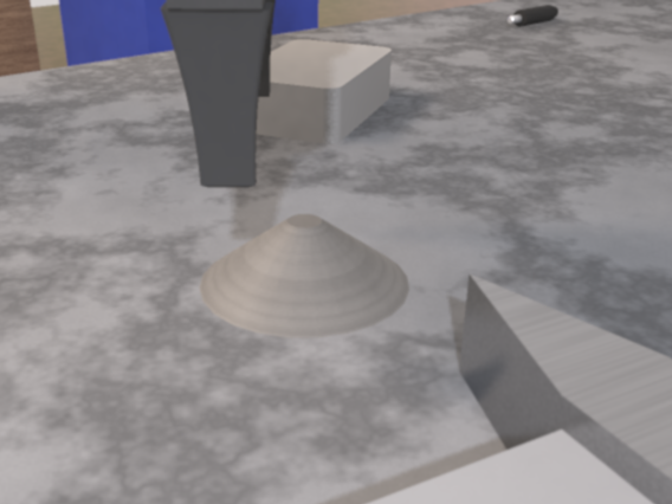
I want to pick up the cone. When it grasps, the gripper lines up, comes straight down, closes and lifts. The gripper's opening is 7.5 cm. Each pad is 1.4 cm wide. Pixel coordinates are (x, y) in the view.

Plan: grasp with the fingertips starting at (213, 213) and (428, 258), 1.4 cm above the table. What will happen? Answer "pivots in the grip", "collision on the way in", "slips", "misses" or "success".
slips
